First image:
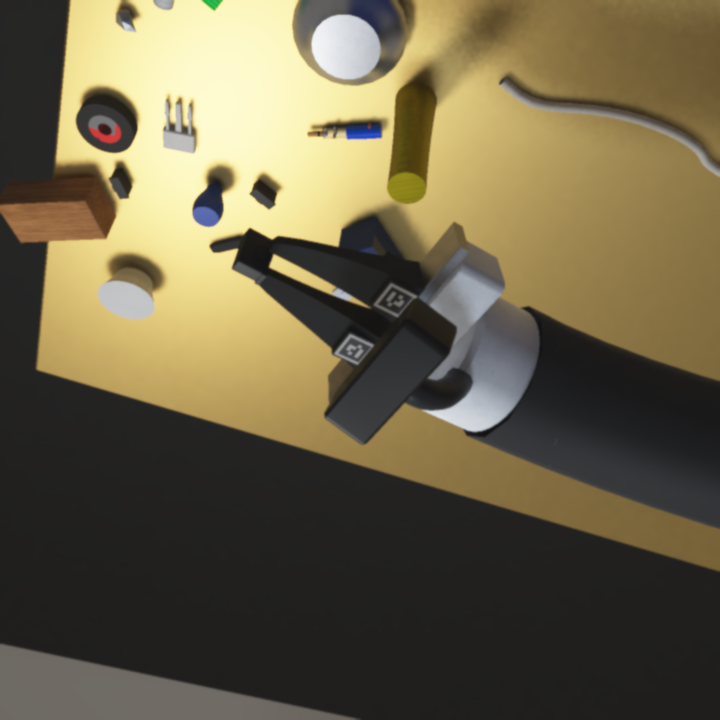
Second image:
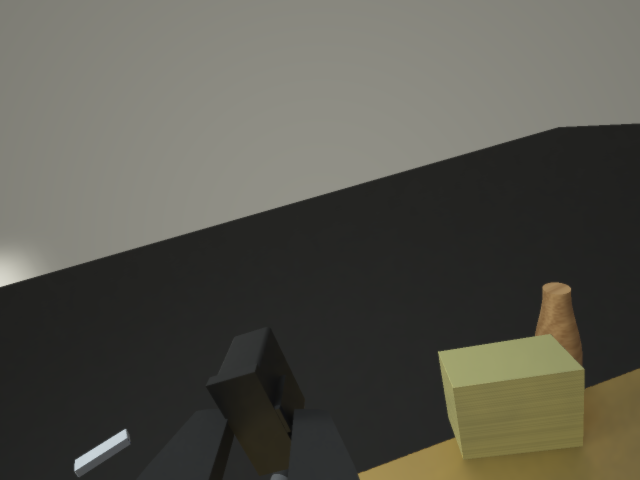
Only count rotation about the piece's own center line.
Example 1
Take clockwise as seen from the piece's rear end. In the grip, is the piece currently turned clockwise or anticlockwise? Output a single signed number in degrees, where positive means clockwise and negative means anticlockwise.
-20.0
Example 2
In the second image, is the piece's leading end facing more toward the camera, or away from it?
Away
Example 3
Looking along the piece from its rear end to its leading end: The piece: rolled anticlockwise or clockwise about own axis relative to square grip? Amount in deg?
Anticlockwise, 20.0 degrees
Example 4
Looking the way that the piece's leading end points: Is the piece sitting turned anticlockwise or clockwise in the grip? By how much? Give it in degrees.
Anticlockwise, 20.0 degrees
